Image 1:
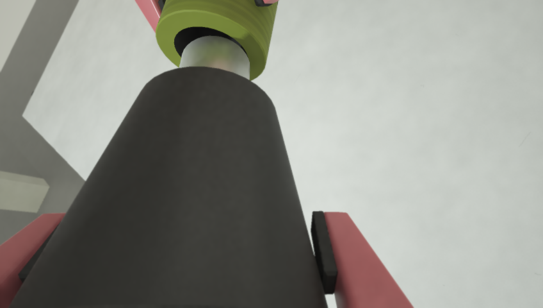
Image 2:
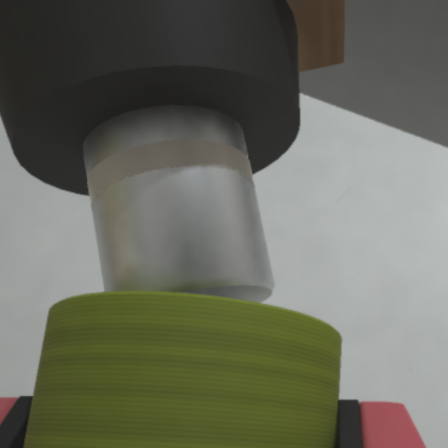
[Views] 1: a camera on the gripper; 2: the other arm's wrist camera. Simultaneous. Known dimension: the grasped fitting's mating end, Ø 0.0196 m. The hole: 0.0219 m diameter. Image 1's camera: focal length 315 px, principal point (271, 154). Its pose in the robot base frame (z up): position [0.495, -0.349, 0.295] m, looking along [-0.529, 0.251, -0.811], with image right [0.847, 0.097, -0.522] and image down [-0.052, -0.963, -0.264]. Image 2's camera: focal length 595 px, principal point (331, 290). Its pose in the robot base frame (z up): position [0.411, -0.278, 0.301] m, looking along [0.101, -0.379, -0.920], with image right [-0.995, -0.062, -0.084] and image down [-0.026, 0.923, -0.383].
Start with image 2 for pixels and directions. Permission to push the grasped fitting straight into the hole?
Not yet. Swing the grasped fitting's tail end 16° right, pivoting on its leading end. Move the grasped fitting 1.0 mm right and 1.7 mm closer to the camera. Then slide it straight in.
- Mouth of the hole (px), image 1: (211, 53)
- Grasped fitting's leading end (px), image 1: (216, 63)
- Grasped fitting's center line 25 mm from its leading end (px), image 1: (207, 131)
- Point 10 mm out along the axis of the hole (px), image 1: (203, 82)
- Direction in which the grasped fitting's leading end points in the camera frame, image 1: [-0.01, -0.83, 0.55]
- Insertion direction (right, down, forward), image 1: [0.16, -0.93, 0.34]
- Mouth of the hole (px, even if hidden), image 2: (202, 328)
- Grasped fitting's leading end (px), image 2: (195, 307)
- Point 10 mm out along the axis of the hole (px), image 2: (211, 247)
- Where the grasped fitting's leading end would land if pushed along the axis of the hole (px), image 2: (192, 330)
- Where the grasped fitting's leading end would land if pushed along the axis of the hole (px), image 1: (218, 55)
